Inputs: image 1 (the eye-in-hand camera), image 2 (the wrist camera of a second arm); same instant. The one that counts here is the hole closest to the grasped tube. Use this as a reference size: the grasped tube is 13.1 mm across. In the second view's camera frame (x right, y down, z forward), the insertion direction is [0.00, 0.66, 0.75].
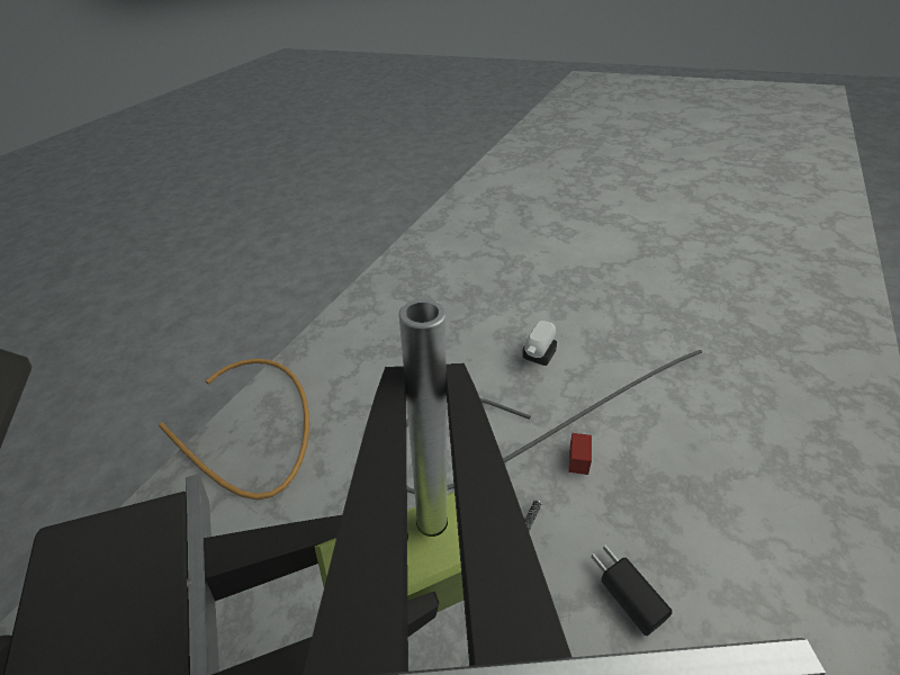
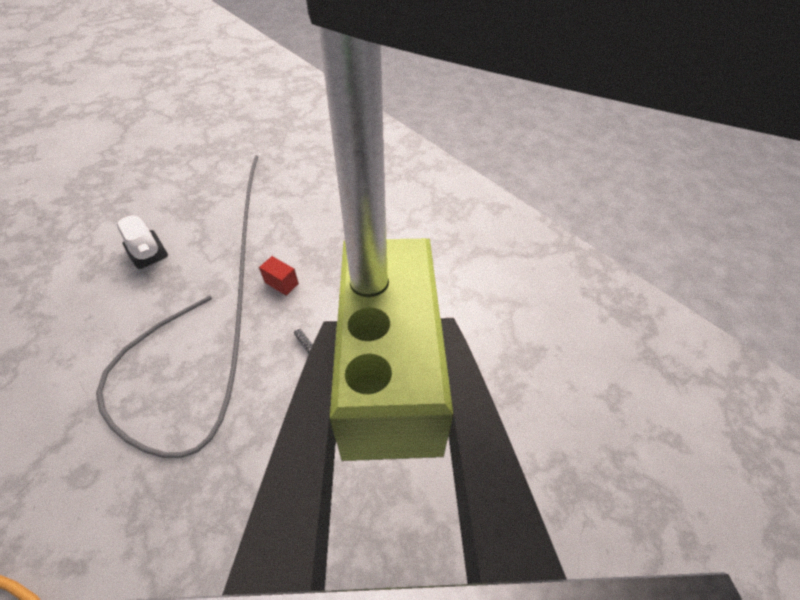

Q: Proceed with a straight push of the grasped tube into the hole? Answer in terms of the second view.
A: Yes. It's lined up and straight, so push it straight in.
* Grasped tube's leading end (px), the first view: (431, 519)
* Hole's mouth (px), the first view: (432, 521)
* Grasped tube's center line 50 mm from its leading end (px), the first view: (428, 449)
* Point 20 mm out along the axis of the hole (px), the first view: (430, 496)
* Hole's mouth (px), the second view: (369, 282)
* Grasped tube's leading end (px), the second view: (369, 279)
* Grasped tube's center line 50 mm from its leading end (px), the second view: (358, 144)
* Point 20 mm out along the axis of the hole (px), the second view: (366, 238)
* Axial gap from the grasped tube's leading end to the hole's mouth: 0.0013 m
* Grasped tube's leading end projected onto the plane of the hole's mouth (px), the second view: (369, 282)
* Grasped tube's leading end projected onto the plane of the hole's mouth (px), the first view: (432, 521)
